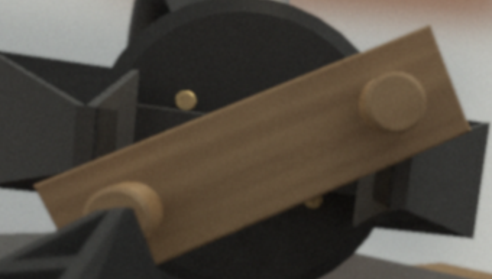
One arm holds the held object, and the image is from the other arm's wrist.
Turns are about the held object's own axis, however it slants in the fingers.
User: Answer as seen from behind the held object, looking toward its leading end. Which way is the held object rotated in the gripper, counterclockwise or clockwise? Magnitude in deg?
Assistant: 30 degrees clockwise
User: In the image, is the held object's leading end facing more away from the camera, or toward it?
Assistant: Toward
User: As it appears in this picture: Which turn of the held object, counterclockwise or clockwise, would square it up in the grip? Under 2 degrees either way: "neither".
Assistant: Clockwise
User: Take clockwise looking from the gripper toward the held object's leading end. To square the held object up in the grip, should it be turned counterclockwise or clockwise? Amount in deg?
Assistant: 30 degrees counterclockwise
